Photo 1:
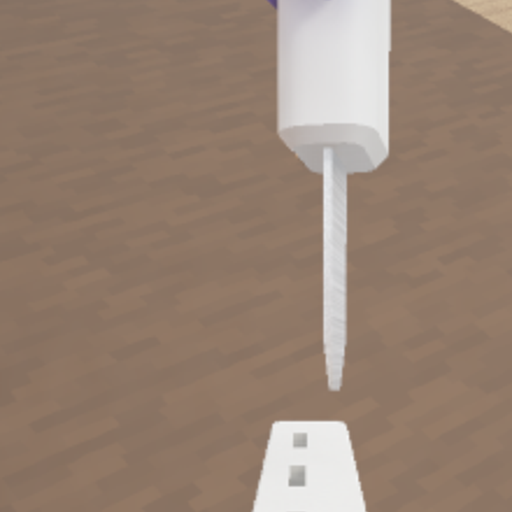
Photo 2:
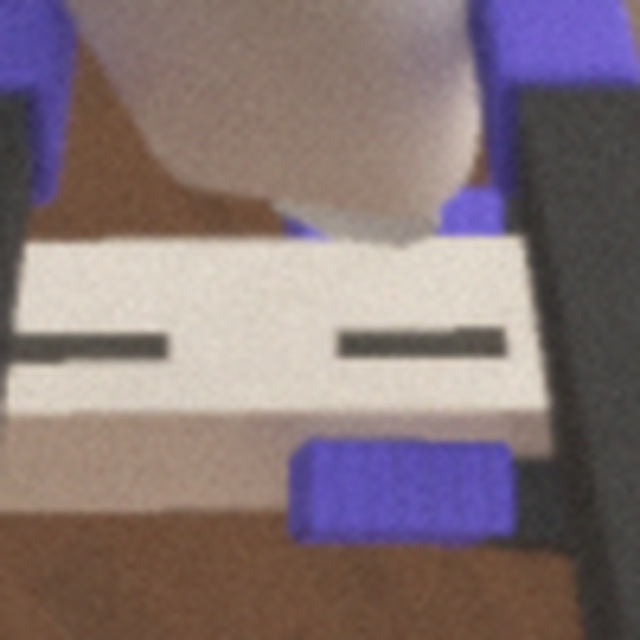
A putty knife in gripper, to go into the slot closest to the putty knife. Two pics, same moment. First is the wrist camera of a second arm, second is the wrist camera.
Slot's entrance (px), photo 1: (297, 475)
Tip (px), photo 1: (334, 390)
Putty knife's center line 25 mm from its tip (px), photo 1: (335, 220)
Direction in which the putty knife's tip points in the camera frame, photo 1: [0.00, 0.99, 0.11]
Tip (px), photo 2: (366, 240)
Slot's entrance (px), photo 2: (422, 343)
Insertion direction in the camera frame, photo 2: [-0.01, 0.42, 0.91]
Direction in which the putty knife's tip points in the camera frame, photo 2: [0.11, 0.41, 0.90]
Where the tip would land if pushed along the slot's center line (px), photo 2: (362, 277)
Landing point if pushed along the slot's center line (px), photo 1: (334, 468)

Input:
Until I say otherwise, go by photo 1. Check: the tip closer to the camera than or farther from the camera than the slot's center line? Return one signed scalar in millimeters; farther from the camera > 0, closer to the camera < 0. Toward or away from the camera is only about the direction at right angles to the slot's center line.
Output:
+4.9

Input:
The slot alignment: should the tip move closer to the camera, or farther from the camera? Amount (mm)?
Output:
4.9 mm closer

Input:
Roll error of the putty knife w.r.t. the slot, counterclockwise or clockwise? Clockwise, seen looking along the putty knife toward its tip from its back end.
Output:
Clockwise

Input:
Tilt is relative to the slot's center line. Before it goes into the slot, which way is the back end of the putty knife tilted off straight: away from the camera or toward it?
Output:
The back end is tilted 7° away from the camera.

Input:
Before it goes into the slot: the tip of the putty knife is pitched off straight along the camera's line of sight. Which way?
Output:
Toward the lens

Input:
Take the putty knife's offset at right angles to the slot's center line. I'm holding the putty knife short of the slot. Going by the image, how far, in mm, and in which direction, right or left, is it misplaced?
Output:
5.5 mm, right
